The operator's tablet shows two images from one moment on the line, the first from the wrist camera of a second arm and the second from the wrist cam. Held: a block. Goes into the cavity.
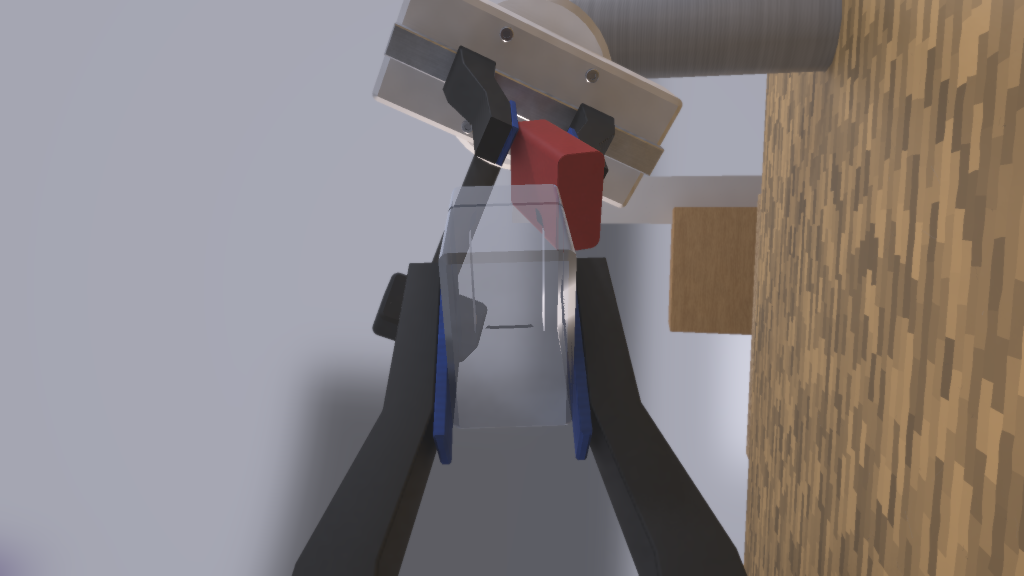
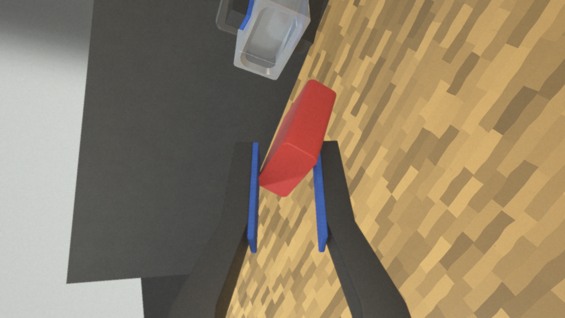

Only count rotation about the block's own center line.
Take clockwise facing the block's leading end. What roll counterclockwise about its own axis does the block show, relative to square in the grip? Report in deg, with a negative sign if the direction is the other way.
26
